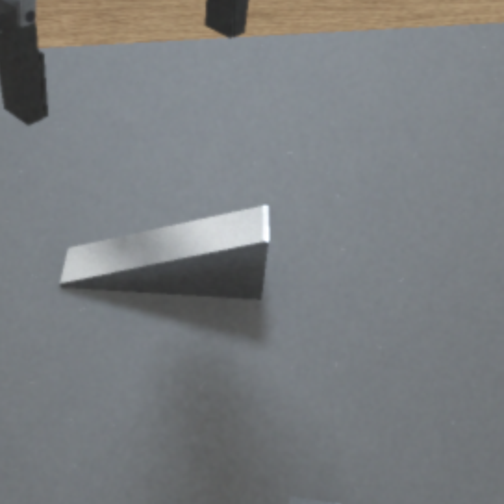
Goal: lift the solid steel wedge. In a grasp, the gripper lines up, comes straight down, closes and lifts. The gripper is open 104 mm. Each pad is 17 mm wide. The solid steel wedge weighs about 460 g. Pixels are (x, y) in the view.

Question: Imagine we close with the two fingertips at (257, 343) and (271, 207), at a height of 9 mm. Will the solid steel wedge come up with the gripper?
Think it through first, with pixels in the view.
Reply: Way in: clear.
The fingers overlap it by 29 mm from their tips.
Width at the pads: 27 mm
Once gripped, the pads press on it head-on.
Weight: about 460 g
Center of mass: (191, 258), 35 mm horizontally from the middle of where it's gripped
The pads can hold that.
Answer: Yes.
